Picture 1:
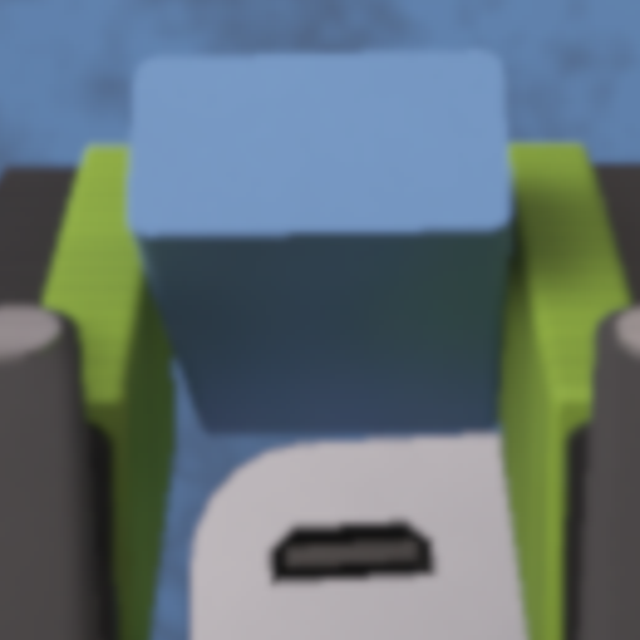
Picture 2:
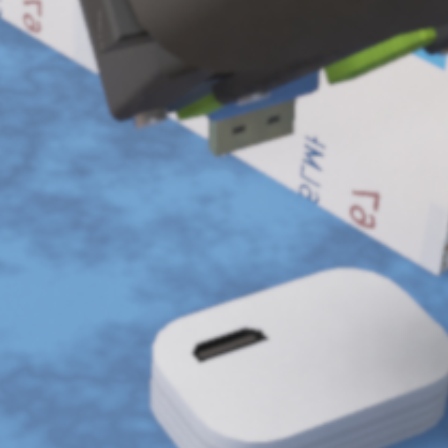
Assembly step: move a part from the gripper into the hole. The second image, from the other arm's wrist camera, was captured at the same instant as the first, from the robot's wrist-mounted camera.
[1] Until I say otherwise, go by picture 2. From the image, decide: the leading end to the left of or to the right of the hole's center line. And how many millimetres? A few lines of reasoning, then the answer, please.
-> Leading end at (248, 139), hole at (227, 343)
Gap along the axis ≈ 42.9 mm
Pushed straight in, it lands at (228, 343)
Its miss has a component of 0.3 px to the right
Scale that way ≈ 5.81 px/mm
Offset = 0.3 / 5.81 = 0.1 mm
Answer: 0.1 mm right
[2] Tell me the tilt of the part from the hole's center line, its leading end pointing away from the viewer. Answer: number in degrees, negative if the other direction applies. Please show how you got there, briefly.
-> If it were straight, the part would be seen about 56° from end-on
It's seen about 54° from end-on
Its top leans 56 - 54 = 2° toward the viewer, so its leading end points away from the viewer
Answer: 2
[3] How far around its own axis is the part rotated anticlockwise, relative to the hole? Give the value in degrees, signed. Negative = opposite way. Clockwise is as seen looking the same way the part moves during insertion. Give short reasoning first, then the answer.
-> Across its leading end, its midline runs from (208, 150) to (286, 128)
Matched to the hole, that would run from (209, 152) to (285, 127)
So it's rolled about 3° clockwise
Answer: -3
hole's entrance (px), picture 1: (351, 551)
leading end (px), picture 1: (354, 402)
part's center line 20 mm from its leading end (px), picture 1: (340, 305)
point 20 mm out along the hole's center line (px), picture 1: (352, 489)
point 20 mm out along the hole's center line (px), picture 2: (236, 252)
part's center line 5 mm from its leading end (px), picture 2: (249, 113)
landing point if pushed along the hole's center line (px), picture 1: (351, 551)
